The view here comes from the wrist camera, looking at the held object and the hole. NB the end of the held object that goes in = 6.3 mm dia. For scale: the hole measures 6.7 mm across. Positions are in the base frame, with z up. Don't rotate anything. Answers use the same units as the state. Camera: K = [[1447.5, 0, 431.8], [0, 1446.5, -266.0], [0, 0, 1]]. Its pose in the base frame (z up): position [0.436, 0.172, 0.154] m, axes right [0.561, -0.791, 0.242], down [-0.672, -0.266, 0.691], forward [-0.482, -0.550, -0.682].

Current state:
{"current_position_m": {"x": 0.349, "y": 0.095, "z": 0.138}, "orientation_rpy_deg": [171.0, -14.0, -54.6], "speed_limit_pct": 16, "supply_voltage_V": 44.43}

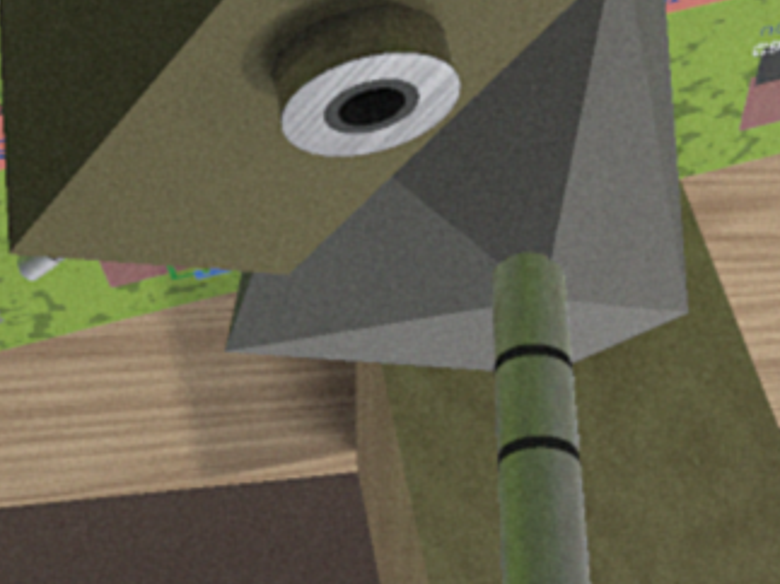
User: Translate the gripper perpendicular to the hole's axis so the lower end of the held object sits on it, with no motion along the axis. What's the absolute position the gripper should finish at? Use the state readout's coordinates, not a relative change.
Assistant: {"x": 0.343, "y": 0.103, "z": 0.138}
